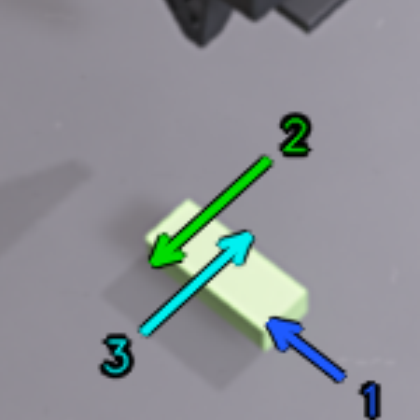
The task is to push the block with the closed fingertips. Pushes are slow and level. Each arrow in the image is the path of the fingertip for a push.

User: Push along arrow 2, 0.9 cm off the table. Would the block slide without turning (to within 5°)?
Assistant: No.
